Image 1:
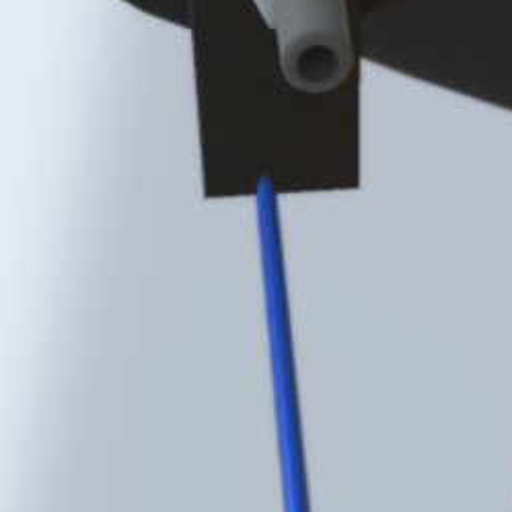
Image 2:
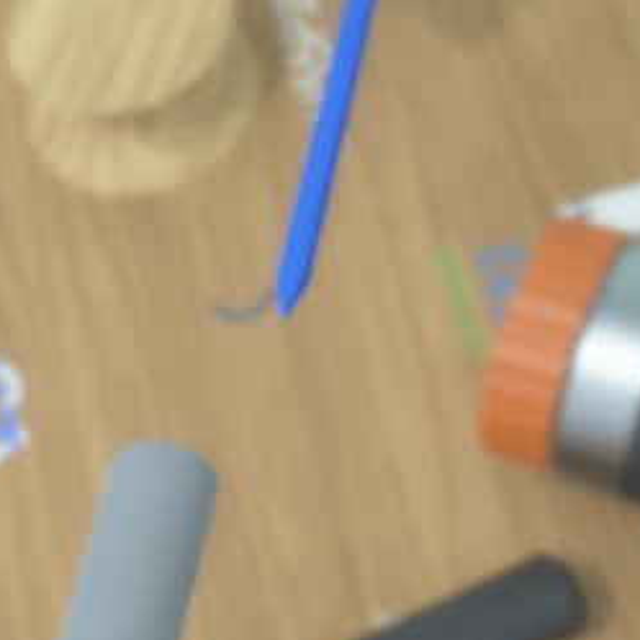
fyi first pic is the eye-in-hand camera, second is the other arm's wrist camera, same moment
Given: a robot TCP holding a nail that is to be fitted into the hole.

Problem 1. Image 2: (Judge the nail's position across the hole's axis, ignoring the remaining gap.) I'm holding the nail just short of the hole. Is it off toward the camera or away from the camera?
It's off toward the camera.

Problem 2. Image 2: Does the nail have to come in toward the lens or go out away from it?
out

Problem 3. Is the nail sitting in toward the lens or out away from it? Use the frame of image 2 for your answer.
in

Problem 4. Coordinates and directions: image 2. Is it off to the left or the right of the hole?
right

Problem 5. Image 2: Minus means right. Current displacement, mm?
-4.2 mm

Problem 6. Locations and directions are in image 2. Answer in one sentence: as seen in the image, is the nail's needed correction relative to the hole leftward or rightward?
Its needed correction is leftward.
